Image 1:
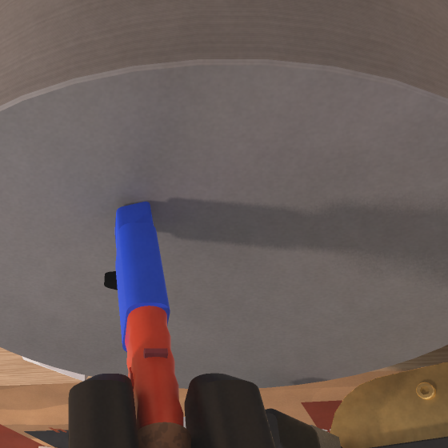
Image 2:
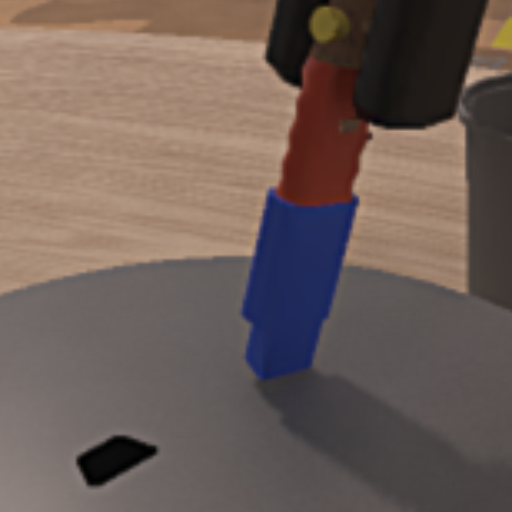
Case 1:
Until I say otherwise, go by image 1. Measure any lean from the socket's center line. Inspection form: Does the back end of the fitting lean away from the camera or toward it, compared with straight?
The back end leans 14° toward the camera.

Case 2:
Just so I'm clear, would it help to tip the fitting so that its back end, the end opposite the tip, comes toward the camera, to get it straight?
No

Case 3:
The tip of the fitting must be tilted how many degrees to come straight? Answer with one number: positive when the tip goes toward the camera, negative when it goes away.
+14°

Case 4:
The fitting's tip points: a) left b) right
a

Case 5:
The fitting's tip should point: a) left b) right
b

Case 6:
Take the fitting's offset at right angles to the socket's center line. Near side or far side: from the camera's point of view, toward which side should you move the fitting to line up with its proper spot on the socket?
Far side

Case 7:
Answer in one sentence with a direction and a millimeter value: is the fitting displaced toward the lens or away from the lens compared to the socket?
It is displaced 23.8 mm toward the lens.

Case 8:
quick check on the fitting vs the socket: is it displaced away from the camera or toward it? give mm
toward the camera, 23.8 mm

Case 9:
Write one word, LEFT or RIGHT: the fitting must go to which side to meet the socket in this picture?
LEFT
